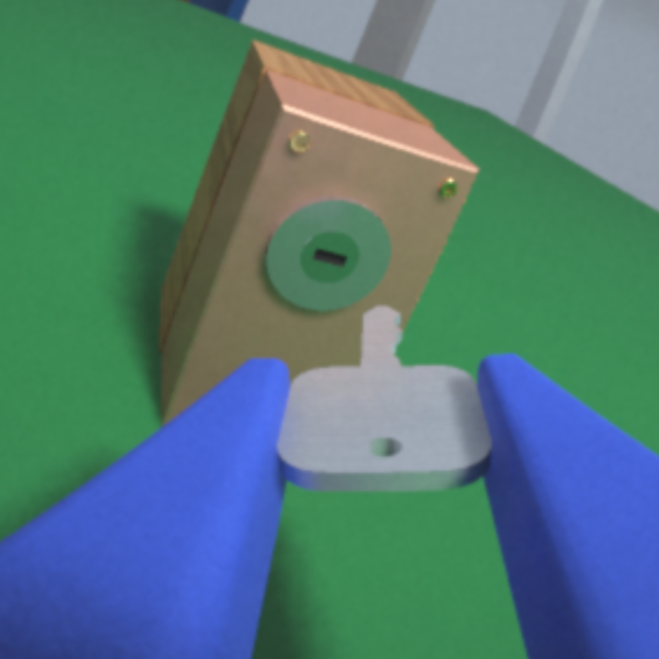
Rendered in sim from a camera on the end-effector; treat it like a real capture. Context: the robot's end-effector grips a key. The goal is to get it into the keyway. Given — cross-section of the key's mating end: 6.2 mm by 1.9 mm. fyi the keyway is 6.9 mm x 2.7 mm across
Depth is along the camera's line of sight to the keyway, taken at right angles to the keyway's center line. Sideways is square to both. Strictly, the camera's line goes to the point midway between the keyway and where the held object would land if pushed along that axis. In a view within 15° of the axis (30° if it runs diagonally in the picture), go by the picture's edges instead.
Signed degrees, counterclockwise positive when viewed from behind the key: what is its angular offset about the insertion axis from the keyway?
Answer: +22.8
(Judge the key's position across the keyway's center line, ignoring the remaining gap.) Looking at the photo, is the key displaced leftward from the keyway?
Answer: No
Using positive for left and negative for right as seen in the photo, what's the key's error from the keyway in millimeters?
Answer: -4.5 mm
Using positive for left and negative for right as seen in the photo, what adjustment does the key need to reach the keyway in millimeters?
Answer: +4.5 mm
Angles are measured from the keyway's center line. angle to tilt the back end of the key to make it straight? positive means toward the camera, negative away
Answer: -13.3°
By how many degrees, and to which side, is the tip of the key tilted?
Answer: 10.9° to the right
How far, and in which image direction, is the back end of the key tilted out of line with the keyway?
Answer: 10.9° to the left
